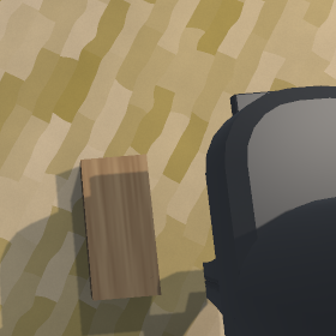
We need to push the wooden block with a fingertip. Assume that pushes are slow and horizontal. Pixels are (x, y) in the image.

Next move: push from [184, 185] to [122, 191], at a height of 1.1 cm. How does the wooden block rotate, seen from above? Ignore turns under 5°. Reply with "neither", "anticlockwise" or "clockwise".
anticlockwise
